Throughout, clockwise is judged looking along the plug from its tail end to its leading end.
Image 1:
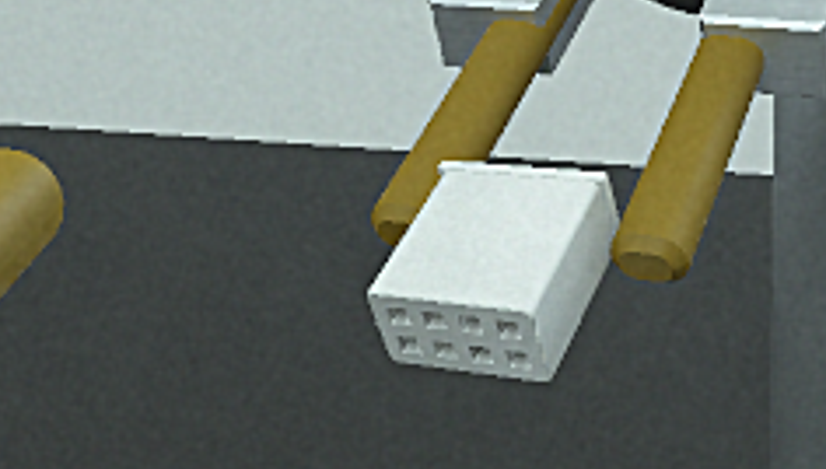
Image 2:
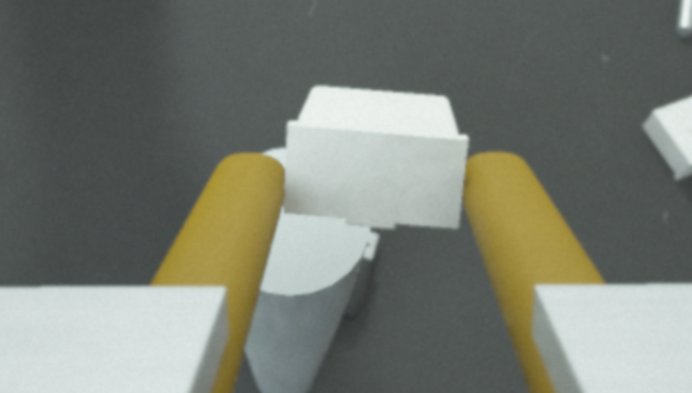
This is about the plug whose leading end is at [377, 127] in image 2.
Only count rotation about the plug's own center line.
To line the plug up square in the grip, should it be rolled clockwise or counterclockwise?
counterclockwise

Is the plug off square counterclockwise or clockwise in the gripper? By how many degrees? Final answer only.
clockwise, 4°
